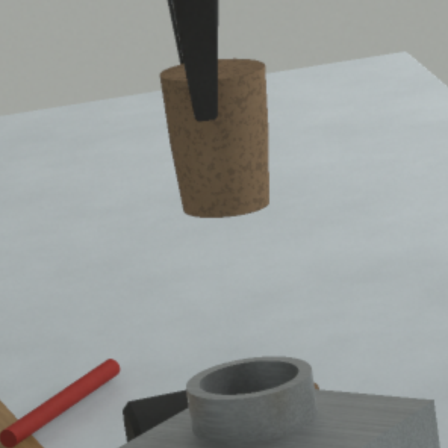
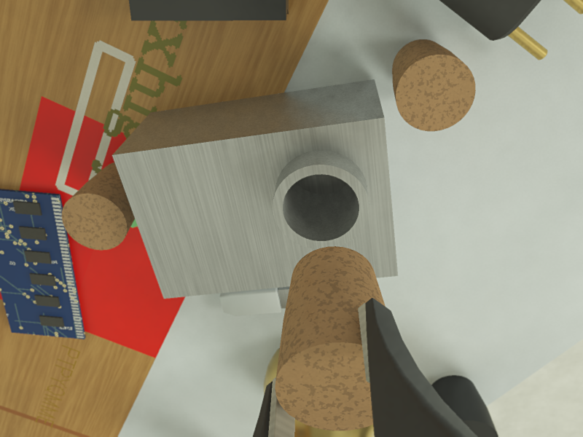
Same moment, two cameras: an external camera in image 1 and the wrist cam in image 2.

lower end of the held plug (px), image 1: (226, 206)
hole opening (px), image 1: (248, 377)
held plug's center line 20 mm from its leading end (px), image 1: (218, 130)
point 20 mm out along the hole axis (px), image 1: (238, 303)
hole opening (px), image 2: (320, 208)
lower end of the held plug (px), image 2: (333, 280)
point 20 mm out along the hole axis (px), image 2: (319, 240)
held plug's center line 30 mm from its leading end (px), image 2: (338, 368)
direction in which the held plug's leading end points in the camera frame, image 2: [0.03, -0.53, 0.85]
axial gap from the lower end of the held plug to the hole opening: 44.4 mm
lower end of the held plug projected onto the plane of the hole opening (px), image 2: (332, 200)
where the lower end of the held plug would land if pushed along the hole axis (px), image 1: (250, 371)
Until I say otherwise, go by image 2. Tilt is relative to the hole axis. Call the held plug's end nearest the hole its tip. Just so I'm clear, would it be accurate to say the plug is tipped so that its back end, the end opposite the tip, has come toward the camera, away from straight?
No
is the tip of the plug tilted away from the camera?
no
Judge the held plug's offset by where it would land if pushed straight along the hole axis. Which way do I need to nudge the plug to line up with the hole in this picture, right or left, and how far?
Left, 4.0 mm
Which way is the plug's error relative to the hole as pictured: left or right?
Right
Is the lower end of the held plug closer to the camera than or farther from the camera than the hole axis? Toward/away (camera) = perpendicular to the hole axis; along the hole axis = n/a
closer
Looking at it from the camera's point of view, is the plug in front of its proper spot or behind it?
front
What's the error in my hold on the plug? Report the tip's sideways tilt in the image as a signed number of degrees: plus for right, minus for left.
-1.8°
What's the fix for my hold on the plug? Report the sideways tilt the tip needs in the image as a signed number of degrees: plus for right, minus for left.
1.8°
